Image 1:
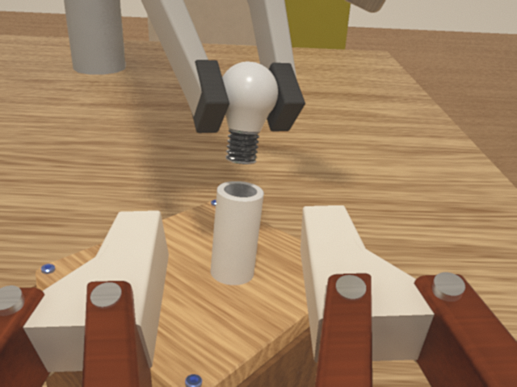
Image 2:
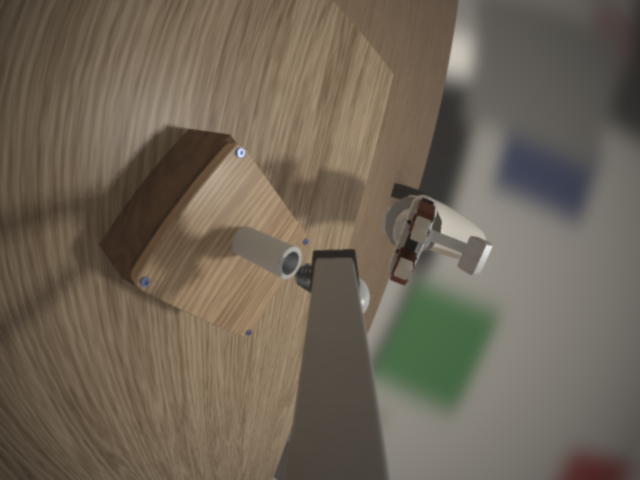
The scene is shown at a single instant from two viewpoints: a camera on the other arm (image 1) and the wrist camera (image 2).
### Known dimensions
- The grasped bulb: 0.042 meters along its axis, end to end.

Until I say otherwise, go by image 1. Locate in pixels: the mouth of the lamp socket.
(240, 190)
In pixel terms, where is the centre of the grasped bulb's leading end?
(240, 161)
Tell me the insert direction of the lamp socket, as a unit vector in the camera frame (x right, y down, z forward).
[-0.11, 0.91, 0.41]
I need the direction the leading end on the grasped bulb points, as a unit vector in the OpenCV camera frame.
[-0.11, 0.96, 0.26]
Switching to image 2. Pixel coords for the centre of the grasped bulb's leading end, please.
(303, 274)
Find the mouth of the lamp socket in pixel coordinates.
(290, 263)
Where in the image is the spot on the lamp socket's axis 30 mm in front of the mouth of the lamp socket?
(333, 283)
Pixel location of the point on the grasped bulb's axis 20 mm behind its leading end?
(330, 289)
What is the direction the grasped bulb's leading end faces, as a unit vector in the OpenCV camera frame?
[-0.70, -0.31, 0.64]
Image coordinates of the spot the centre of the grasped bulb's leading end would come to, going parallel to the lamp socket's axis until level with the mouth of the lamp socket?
(287, 266)
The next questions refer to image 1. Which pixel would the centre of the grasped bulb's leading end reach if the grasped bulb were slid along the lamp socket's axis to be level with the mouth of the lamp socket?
(238, 187)
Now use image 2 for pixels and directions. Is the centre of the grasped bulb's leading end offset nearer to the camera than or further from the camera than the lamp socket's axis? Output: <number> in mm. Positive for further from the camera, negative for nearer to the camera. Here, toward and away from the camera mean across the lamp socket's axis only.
-2.2
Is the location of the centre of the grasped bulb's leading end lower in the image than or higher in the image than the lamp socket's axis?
Lower
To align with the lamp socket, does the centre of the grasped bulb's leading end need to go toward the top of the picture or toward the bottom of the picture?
Up
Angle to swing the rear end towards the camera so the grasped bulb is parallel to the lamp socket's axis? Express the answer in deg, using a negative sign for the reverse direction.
-8
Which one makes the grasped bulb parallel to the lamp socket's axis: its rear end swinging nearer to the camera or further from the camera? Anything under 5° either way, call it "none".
Further
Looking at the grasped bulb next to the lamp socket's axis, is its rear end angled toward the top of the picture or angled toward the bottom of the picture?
Down
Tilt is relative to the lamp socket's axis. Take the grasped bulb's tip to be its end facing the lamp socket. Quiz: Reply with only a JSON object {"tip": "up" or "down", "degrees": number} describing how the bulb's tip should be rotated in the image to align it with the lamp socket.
{"tip": "down", "degrees": 4}
